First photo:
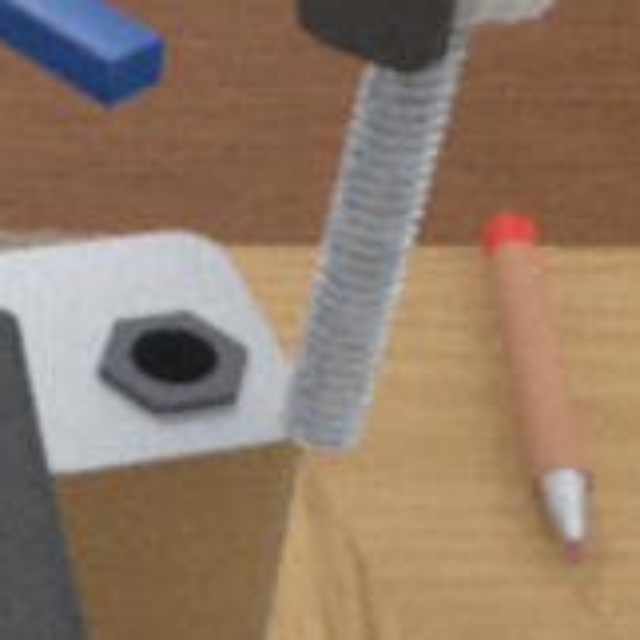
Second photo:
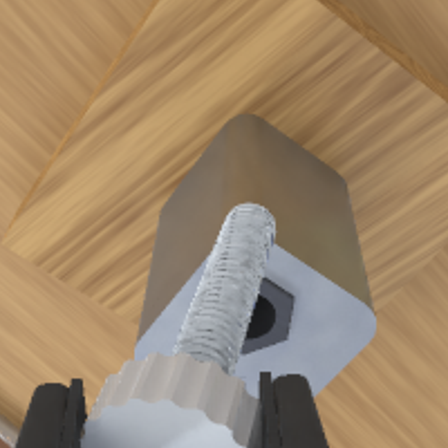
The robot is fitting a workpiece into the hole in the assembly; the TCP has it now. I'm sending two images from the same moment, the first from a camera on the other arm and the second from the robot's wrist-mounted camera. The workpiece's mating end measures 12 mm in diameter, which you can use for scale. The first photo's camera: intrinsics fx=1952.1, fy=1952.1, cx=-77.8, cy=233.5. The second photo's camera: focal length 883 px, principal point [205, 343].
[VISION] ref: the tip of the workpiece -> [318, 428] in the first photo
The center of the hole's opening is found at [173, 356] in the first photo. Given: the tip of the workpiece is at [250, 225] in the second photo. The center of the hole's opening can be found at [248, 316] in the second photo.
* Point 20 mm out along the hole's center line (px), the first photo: [187, 250]
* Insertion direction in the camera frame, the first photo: [-0.02, 0.79, 0.61]

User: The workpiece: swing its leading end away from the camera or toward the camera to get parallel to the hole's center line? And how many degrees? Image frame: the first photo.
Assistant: Away, 8.8°

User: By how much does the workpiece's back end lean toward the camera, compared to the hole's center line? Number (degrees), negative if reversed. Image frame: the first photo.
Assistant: -8.8

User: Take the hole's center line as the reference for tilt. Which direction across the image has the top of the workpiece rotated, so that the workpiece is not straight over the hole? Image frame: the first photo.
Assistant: Right
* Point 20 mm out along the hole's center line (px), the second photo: [248, 364]
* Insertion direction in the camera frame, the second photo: [0.04, -0.57, 0.82]
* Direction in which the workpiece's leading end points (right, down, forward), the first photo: [-0.11, 0.86, 0.49]
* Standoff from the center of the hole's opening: 1 mm
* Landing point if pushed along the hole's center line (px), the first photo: [317, 434]
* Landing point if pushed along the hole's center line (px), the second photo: [250, 223]
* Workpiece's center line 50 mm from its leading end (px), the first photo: [399, 116]

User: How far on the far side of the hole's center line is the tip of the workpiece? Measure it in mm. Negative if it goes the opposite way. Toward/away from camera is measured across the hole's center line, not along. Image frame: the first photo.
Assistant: -12

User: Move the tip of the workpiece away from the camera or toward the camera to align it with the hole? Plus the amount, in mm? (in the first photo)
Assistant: Away, 12 mm
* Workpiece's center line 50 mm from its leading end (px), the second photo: [206, 353]
